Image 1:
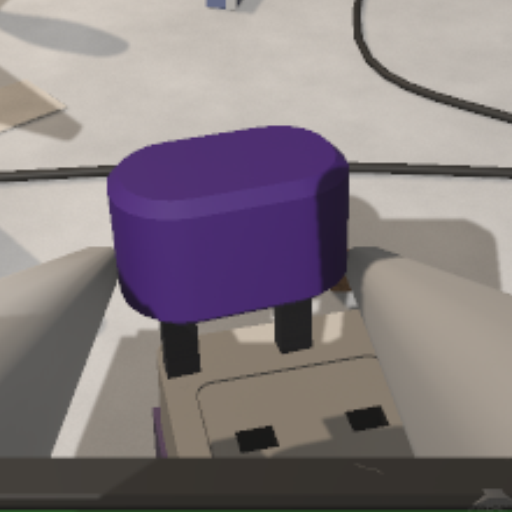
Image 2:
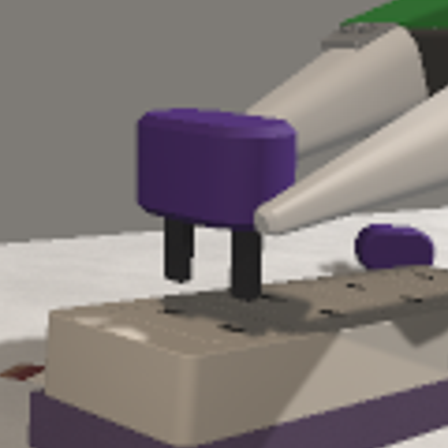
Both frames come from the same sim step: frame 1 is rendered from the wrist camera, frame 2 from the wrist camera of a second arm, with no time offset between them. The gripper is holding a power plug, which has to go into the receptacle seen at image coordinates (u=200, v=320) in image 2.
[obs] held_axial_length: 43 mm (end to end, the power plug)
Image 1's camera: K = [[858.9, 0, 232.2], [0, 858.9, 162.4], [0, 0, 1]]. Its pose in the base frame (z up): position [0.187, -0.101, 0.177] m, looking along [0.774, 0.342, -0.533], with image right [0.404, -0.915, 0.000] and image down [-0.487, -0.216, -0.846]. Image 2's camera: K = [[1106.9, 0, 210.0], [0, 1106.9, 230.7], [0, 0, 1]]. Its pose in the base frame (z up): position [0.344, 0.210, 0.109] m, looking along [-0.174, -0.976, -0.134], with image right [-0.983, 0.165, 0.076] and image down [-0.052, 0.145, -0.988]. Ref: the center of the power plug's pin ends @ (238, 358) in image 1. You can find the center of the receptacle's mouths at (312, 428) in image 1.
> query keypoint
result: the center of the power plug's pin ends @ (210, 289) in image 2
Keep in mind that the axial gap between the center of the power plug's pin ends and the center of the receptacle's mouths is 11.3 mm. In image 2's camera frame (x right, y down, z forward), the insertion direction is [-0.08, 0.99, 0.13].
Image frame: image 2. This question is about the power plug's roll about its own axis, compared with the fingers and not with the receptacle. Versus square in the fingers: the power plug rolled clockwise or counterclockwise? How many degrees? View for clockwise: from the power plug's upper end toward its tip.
Counterclockwise, 15.2°

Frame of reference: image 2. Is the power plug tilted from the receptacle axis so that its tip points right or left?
Right

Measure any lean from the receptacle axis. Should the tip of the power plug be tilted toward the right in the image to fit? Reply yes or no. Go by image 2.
no

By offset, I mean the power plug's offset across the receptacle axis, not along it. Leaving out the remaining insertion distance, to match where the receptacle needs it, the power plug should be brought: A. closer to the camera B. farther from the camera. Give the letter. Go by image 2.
B

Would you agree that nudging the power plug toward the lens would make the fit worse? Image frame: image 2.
Yes

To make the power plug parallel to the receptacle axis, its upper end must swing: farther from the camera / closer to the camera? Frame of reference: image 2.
Farther

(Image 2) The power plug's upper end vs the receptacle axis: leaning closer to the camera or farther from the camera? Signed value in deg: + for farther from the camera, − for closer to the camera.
-5.1
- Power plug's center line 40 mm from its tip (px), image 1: (228, 173)
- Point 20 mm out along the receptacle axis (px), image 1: (318, 352)
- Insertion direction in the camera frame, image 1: [0.00, 0.85, 0.53]
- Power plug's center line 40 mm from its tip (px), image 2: (215, 127)
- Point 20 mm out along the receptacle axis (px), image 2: (206, 244)
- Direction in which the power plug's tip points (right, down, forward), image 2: [-0.03, 0.97, 0.22]
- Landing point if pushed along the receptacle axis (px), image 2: (207, 334)
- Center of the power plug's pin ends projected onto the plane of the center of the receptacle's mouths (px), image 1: (238, 399)

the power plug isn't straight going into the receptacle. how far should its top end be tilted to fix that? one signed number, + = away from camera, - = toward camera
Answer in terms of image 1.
-4.8°

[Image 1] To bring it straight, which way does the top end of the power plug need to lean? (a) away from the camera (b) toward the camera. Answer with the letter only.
b

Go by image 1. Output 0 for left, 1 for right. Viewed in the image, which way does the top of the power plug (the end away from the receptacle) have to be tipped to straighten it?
1

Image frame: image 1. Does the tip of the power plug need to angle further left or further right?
Further left
